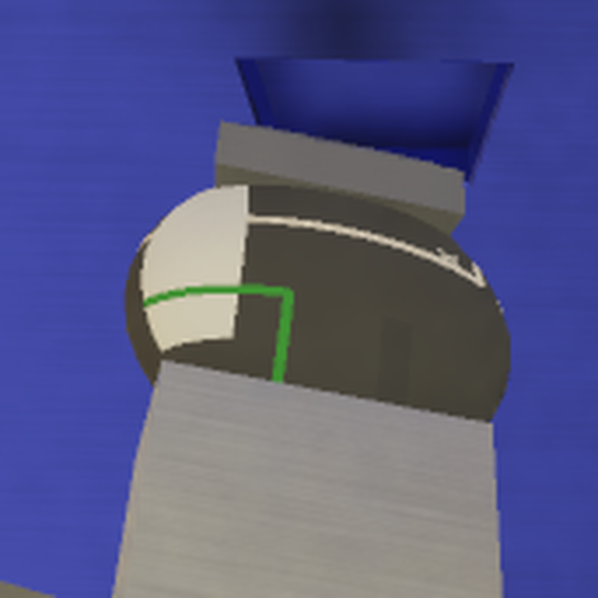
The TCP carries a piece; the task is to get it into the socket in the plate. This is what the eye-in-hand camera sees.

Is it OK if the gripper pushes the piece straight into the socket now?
No. Turn the piece 14° anticlockwise, as seen from its tail end. Shift the piece 4 mm to the right. Then slide it straight in.
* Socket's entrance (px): (374, 123)
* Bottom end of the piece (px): (328, 169)
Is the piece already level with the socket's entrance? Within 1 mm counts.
No
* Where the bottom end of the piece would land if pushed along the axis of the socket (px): (332, 122)
